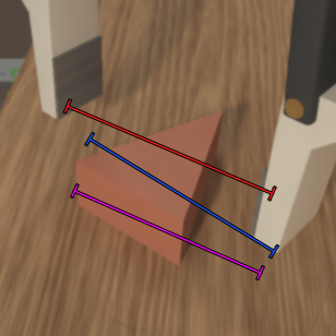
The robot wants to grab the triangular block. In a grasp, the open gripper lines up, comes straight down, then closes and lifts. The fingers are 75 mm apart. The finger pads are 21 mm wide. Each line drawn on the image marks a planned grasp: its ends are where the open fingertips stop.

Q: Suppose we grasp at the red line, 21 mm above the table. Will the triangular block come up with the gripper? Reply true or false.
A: false
